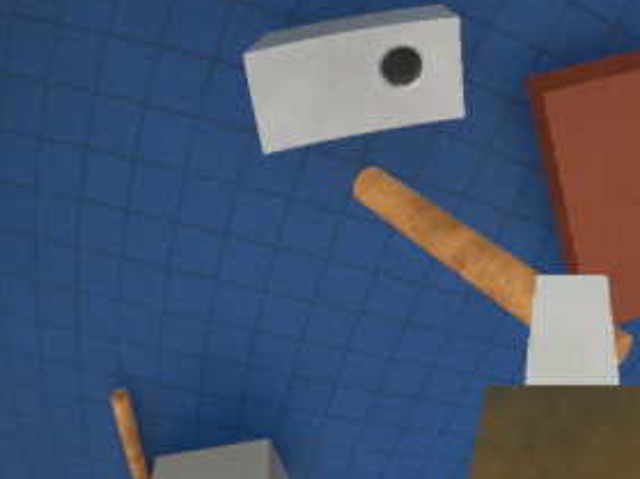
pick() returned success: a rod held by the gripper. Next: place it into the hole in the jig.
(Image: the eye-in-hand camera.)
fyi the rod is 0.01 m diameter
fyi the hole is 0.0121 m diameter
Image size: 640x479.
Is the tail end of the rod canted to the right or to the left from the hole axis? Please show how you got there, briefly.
Leading end at [369, 184]
50 mm back along its center line: [498, 274]
If it were straight, that would be at [376, 286]
The difference has a component of 125.6 px to the right
At about 4.9 px/mm, that's 125.6 / 4.9 = 25.6 mm
Its tail end leans asin(25.6 / 50) = 31° that way, so its leading end points to the left
So: right
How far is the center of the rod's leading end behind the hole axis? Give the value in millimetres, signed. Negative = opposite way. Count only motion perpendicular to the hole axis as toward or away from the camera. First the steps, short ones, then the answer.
Leading end at [369, 184], hole at [402, 67]
Gap along the axis ≈ 26.5 mm
Pushed straight in, it lands at [367, 150]
Its miss has a component of 76.6 px away from the viewer
Scale that way ≈ 3.13 px/mm
Offset = 76.6 / 3.13 = 24.5 mm
So: 24.5
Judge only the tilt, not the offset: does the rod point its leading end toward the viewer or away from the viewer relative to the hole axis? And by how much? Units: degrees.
toward, 11°
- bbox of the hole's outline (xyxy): [381, 47, 422, 87]
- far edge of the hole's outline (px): [404, 86]
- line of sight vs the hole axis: 12°
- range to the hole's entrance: 17.1 cm
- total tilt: 32°
